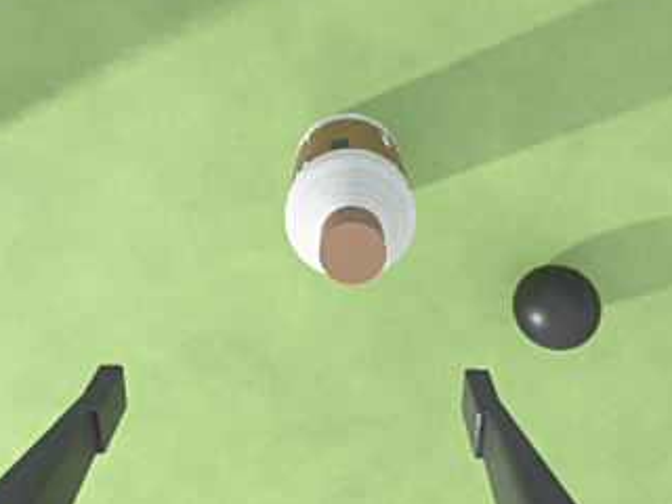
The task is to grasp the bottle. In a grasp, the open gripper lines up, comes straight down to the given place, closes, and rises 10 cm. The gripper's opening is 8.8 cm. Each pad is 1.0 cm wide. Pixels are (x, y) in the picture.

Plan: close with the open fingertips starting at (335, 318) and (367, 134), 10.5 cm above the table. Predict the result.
It's held firmly, and lifts cleanly.
